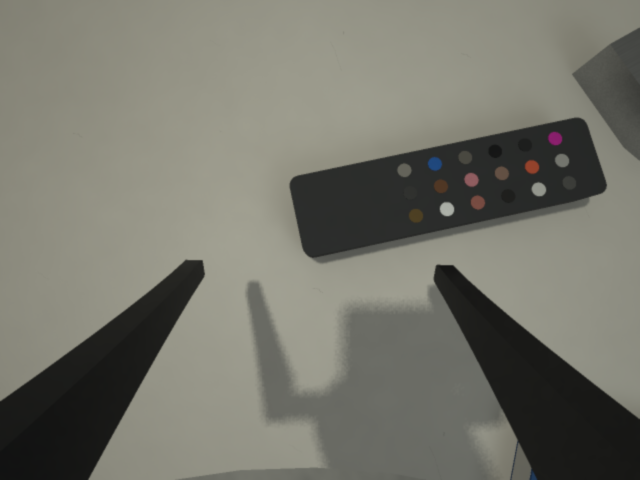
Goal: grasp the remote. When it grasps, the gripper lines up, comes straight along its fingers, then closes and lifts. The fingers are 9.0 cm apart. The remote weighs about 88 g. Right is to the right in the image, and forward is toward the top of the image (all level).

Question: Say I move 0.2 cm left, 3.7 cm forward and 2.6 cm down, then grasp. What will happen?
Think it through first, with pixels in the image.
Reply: Open fingertips: (223, 192) and (407, 196)
Their height above the table: 2.1 cm
Way in: clear.
Between the pads: nothing. They close 0.3 cm short of it.
Answer: The fingers miss it, and close on air.

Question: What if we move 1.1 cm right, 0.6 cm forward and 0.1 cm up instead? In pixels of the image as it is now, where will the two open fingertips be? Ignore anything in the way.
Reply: (232, 252) and (463, 257)

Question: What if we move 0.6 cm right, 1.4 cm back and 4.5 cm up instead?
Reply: (152, 321) and (534, 328)

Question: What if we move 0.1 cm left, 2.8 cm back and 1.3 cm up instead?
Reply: (181, 348) and (448, 354)

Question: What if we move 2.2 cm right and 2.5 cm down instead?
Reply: (269, 268) and (460, 272)

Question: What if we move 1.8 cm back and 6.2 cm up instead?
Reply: (66, 359) and (571, 369)
